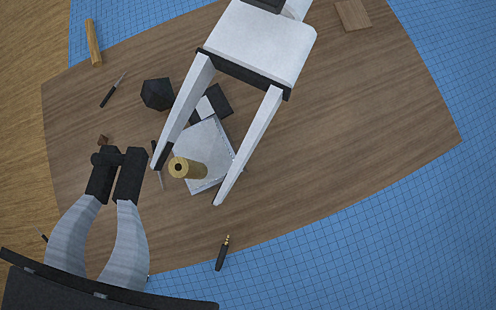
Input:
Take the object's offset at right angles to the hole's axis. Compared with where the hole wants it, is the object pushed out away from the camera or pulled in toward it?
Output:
Pushed out
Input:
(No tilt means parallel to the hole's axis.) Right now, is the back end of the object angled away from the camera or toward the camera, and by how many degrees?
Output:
Toward the camera, 3.1 degrees
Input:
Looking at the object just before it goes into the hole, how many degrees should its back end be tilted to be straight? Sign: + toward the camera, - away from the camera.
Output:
-3.1°
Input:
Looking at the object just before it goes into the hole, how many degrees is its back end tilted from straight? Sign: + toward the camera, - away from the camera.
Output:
+3.1°
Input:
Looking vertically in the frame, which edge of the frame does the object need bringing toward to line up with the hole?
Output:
The bottom edge
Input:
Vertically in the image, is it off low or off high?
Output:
High
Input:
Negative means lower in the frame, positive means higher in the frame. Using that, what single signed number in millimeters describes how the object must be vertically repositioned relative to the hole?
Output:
-1.4 mm
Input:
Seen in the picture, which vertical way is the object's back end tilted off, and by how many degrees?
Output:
Down, 5.1°
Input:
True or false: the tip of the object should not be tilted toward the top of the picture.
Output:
True
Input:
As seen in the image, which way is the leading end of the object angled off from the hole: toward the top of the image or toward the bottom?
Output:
top
